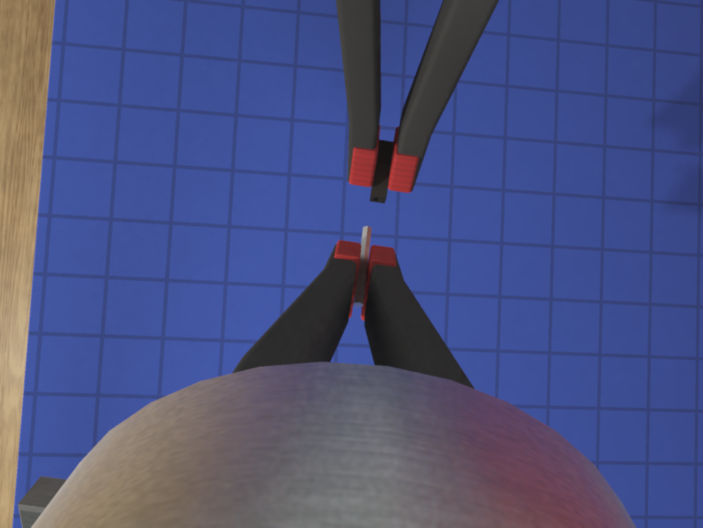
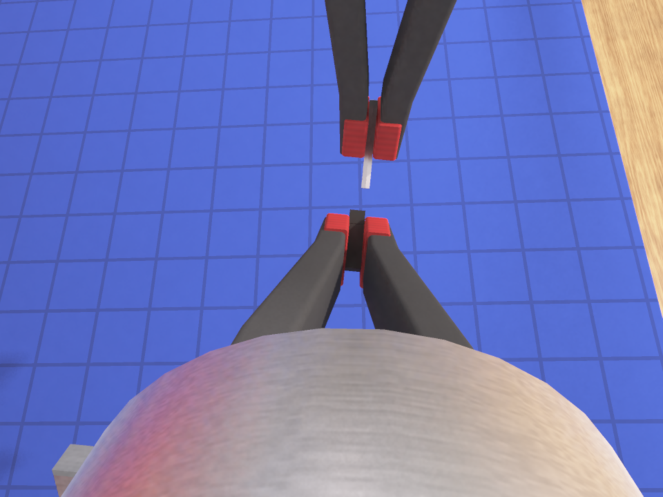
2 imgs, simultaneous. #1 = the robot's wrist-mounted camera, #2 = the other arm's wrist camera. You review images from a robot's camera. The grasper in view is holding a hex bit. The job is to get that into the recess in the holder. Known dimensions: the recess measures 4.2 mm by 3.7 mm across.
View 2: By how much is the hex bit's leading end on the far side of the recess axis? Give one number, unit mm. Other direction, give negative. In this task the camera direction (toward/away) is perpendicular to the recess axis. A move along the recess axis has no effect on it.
2.5

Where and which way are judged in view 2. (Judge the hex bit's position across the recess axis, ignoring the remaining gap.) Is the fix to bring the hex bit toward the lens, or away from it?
Toward the lens, 2.5 mm.

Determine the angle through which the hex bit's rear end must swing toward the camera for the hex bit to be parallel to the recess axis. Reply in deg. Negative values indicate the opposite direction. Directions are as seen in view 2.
-24

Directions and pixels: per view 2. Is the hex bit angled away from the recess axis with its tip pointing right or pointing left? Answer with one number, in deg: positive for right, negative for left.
-1

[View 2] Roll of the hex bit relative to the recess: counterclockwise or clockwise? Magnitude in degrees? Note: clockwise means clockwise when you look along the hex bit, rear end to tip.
Can't tell exactly from this view: probably between 18° clockwise and 32° counterclockwise. I'd look again from closer, or from another side.
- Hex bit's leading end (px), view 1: (367, 228)
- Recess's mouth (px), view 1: (377, 199)
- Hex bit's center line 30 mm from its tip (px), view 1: (359, 291)
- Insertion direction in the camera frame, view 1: [0.14, -0.98, 0.17]
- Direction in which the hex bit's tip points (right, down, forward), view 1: [0.11, -0.82, 0.56]
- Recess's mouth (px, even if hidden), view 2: (357, 212)
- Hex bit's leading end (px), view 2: (365, 188)
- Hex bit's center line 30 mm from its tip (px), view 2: (372, 114)
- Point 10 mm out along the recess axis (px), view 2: (359, 189)
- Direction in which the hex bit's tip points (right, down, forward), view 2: [-0.08, 0.98, 0.20]
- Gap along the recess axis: 11.7 mm
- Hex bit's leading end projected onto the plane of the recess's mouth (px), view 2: (363, 215)
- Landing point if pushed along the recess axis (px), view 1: (371, 200)

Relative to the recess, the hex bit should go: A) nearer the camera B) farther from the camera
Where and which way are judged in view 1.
A

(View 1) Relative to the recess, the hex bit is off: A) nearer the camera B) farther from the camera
B
